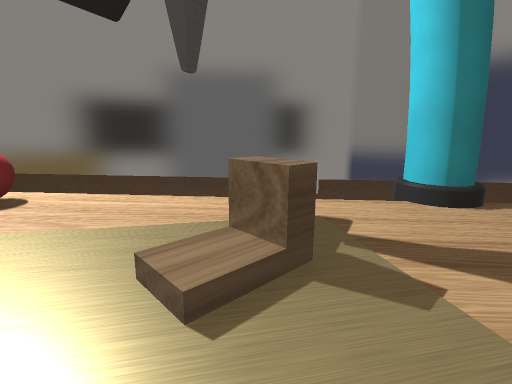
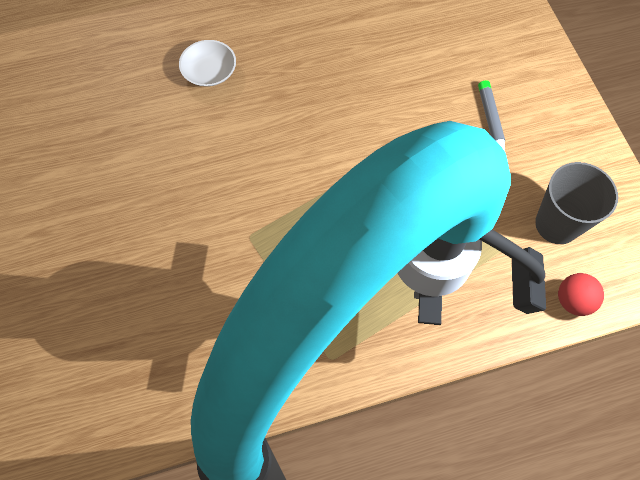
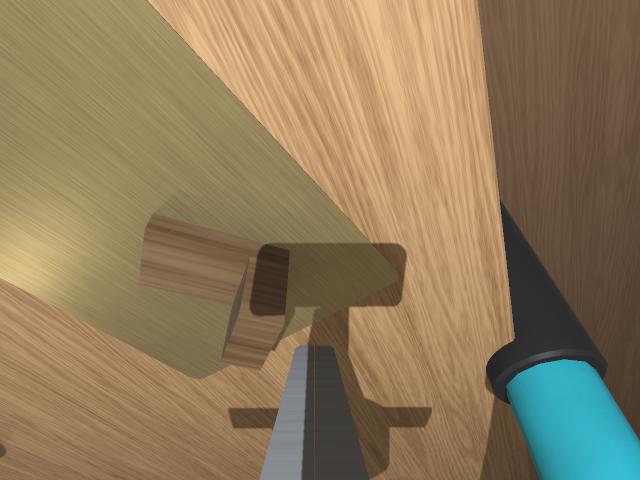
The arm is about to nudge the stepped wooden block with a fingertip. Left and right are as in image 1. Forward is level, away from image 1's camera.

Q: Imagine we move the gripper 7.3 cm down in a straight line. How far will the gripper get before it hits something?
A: All the way
